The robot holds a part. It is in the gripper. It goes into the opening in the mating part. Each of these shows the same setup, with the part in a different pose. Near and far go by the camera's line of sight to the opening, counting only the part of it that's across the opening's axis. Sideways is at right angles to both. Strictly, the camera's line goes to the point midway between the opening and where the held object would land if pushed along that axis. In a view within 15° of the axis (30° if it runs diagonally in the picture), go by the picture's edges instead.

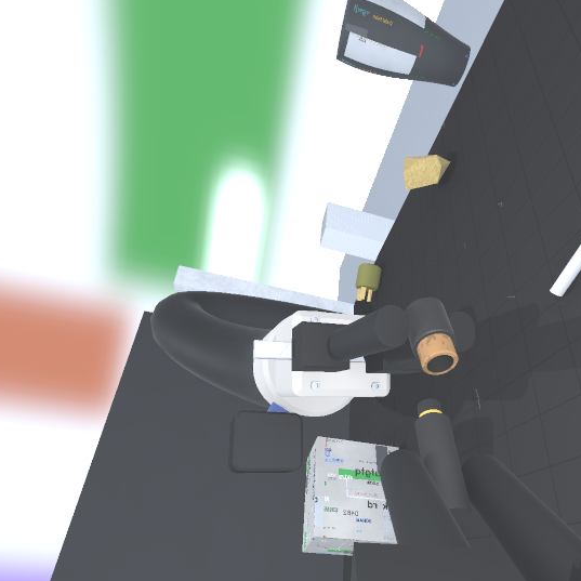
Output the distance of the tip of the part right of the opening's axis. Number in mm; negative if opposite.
-7
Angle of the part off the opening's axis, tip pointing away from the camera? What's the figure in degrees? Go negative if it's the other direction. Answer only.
1.7
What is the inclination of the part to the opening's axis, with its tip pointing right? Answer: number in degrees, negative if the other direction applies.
3.3
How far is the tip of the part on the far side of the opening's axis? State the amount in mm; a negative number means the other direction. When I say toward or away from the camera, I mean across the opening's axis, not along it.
10
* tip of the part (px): (428, 405)
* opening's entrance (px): (440, 363)

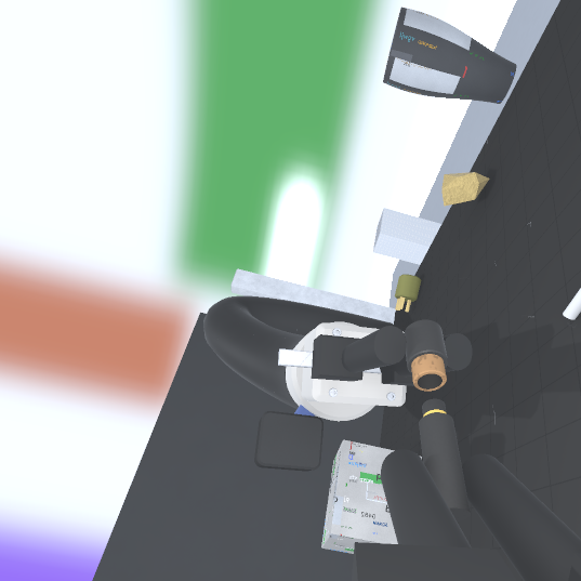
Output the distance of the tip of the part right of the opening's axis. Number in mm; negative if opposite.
0
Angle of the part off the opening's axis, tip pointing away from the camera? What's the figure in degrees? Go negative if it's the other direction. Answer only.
0.0
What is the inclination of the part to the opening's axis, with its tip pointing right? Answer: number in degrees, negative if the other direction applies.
0.0
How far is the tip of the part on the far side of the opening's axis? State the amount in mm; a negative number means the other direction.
0
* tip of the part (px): (433, 405)
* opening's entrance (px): (429, 381)

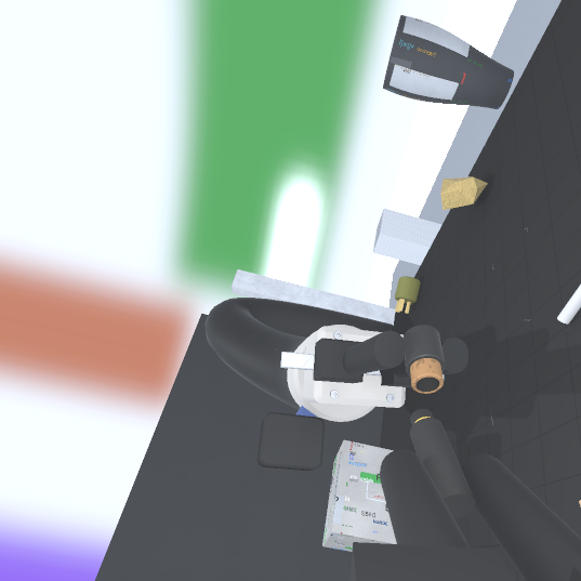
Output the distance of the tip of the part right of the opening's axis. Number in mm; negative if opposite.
-4
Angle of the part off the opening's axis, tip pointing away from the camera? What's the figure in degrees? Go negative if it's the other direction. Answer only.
13.2
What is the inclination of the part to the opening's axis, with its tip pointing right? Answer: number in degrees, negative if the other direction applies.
-9.7
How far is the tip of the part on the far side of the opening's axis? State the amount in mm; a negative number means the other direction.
0
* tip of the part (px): (421, 416)
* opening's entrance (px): (427, 384)

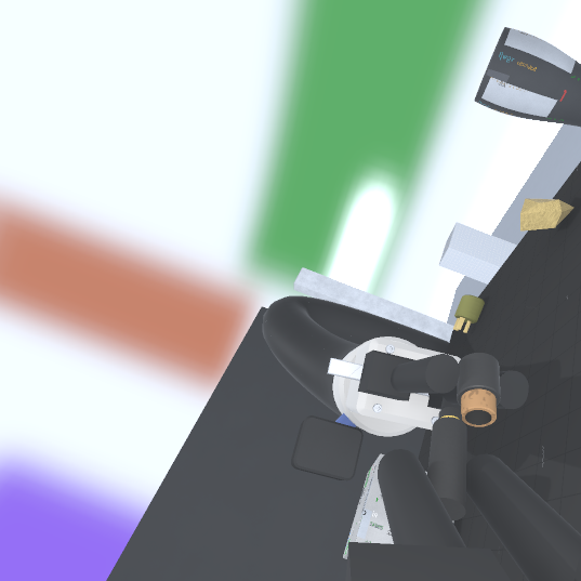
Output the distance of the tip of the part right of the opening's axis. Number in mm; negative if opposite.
-9
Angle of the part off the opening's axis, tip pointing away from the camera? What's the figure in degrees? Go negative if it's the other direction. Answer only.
9.2
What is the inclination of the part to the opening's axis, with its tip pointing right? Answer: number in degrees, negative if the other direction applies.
-0.1
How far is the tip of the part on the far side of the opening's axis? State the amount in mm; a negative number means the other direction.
-2
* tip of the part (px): (450, 414)
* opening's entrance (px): (478, 417)

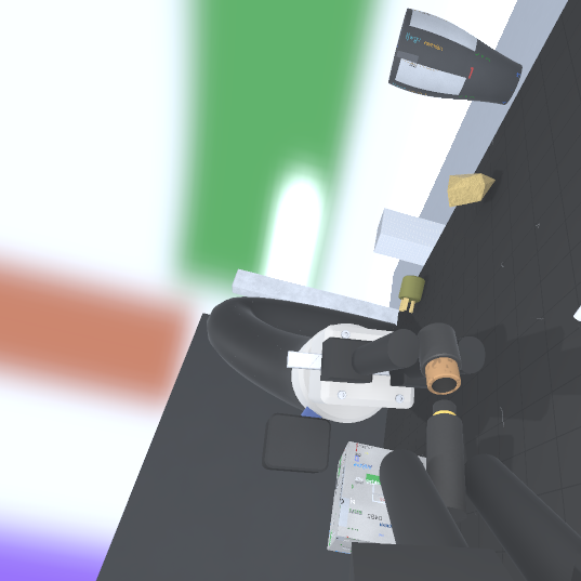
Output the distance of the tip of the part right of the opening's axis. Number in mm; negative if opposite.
-1
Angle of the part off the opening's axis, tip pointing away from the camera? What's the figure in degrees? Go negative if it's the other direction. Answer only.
2.7
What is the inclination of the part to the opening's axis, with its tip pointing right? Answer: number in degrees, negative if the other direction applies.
6.7
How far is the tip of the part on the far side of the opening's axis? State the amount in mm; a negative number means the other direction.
0
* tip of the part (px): (444, 406)
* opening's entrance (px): (444, 385)

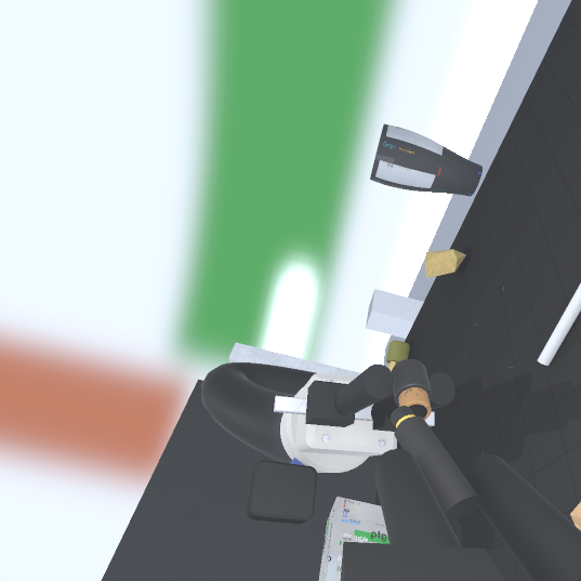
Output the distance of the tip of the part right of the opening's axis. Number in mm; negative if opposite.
-5
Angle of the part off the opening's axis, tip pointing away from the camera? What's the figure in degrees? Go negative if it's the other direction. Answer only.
-8.3
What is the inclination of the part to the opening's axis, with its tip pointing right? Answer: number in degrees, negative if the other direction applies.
-20.3
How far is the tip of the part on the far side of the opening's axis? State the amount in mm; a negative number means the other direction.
-12
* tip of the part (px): (400, 413)
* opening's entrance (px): (416, 412)

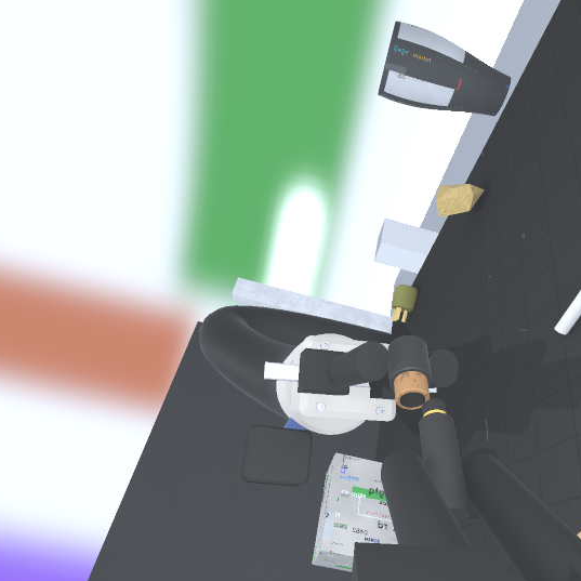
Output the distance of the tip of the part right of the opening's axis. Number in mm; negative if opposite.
6
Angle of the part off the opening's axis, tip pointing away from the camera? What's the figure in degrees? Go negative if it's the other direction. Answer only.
-1.3
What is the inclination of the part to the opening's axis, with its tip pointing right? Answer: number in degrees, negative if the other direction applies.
-0.1
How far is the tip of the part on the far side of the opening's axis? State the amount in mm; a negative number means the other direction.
2
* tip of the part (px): (433, 405)
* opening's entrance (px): (412, 400)

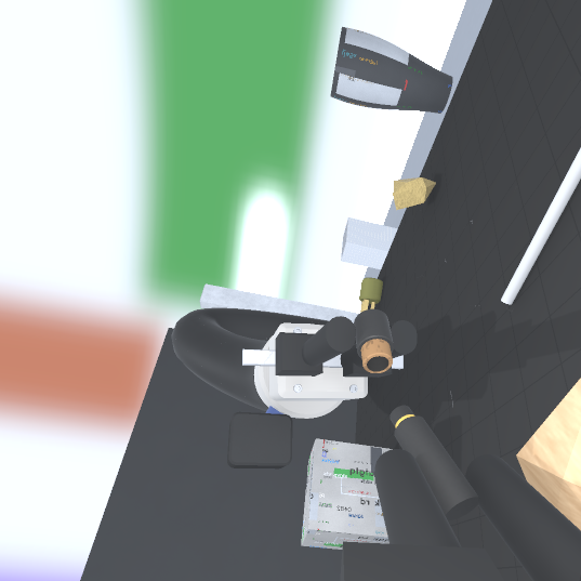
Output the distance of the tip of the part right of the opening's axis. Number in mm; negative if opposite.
4
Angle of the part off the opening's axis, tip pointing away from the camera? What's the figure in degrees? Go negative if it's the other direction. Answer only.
1.0
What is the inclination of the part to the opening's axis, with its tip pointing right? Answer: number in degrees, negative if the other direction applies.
-18.4
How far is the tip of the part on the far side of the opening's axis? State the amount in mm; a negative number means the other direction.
-2
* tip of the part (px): (399, 412)
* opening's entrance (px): (377, 364)
